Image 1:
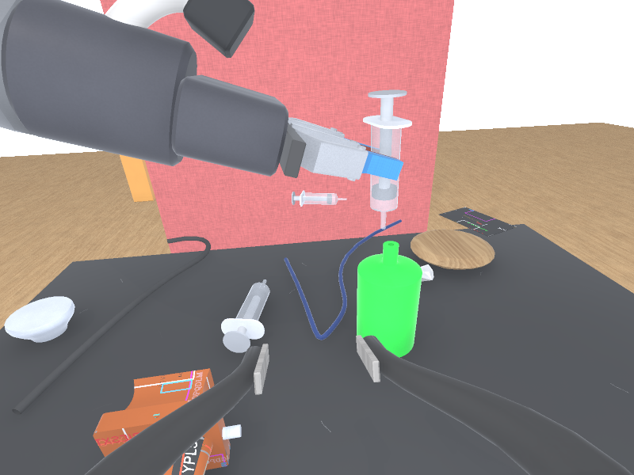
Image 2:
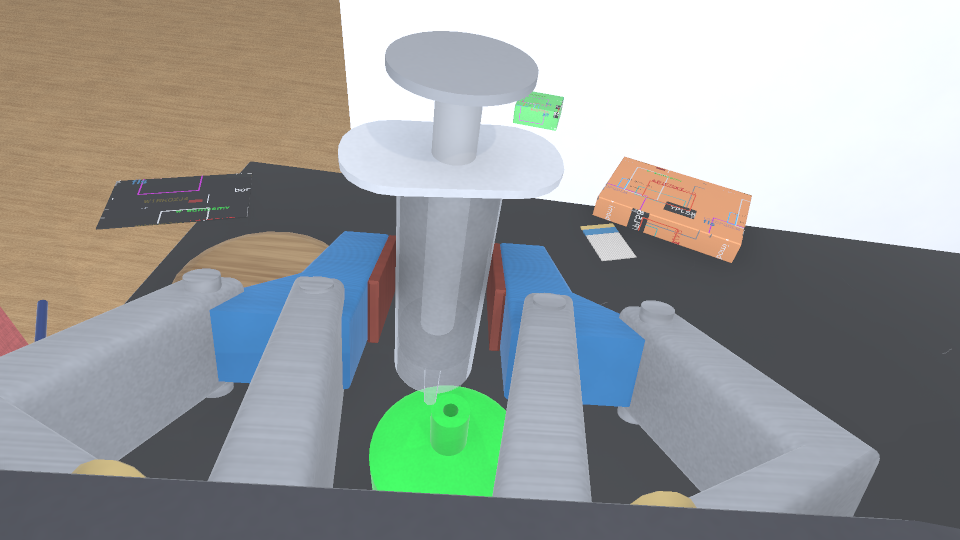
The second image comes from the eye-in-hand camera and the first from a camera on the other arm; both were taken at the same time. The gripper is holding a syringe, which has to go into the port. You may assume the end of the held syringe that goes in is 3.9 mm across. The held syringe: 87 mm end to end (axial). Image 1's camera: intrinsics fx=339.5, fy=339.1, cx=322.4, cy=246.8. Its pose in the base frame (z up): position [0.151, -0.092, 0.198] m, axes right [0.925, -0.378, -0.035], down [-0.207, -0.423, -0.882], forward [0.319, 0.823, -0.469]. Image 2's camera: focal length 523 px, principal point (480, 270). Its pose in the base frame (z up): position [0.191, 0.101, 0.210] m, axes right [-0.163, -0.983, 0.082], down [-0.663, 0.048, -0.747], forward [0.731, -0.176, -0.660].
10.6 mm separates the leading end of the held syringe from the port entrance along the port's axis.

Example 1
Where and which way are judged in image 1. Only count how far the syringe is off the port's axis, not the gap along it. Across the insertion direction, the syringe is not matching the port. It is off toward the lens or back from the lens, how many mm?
Back from the lens, 3.4 mm.

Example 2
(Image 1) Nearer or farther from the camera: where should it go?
nearer

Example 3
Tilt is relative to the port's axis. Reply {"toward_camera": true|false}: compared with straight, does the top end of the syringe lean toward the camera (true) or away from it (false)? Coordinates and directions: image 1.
{"toward_camera": true}

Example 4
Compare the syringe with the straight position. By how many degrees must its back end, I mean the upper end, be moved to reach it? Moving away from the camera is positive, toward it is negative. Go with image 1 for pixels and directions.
+3°
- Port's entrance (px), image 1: (391, 244)
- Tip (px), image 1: (383, 228)
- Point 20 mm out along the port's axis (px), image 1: (392, 218)
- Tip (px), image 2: (429, 399)
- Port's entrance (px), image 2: (450, 410)
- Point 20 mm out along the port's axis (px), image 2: (454, 364)
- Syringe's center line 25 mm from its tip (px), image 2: (435, 337)
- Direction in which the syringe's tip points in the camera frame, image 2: [-0.12, 0.72, 0.68]
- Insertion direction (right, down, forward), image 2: [-0.08, 0.75, 0.66]
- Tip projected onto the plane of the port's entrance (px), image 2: (429, 422)
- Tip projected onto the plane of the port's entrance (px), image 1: (382, 241)

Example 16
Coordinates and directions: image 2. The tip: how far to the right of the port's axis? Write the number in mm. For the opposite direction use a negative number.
-5.6

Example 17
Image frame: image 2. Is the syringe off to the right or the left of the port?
It's off to the left.
